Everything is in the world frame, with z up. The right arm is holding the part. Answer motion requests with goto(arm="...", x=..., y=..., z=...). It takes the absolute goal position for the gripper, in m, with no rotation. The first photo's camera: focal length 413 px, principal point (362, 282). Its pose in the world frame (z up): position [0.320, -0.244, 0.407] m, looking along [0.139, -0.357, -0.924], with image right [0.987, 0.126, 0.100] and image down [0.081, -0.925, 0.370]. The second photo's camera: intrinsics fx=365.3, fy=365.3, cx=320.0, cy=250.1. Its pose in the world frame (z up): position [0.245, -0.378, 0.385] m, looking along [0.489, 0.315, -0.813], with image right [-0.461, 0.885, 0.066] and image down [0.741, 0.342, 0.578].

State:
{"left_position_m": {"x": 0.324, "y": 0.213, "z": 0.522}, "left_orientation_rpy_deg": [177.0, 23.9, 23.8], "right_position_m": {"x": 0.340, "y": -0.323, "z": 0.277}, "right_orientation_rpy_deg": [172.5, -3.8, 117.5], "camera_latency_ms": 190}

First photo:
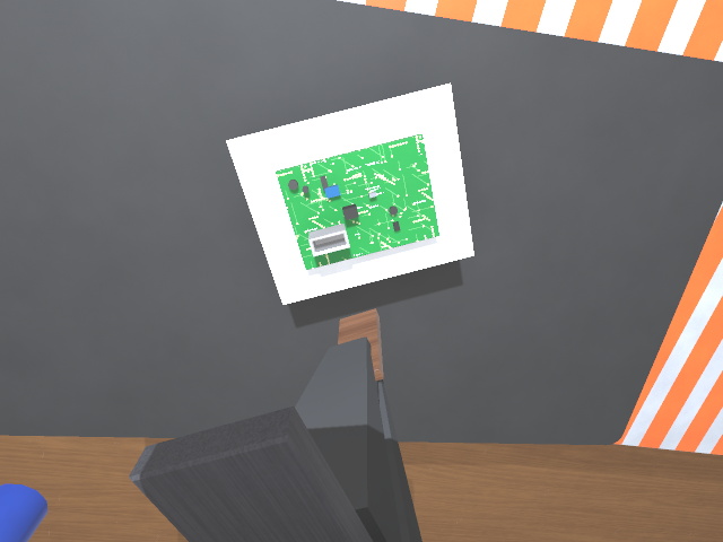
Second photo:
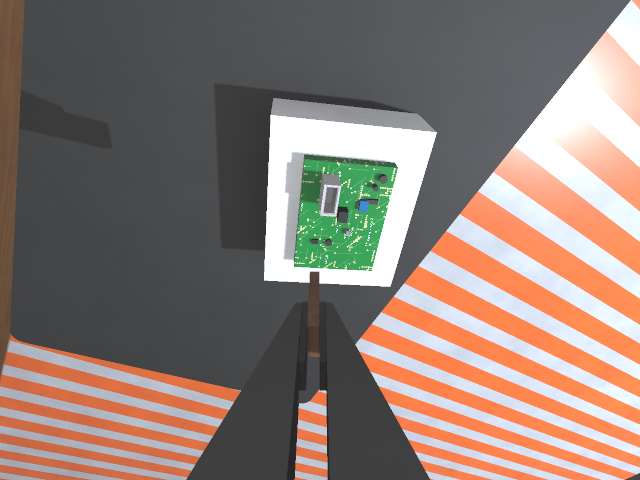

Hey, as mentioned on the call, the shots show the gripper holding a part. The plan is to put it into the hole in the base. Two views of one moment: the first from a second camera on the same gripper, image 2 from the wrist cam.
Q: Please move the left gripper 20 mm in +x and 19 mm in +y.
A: goto(arm="left", x=0.344, y=0.232, z=0.522)
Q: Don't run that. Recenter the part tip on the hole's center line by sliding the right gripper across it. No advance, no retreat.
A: goto(arm="right", x=0.328, y=-0.313, z=0.277)
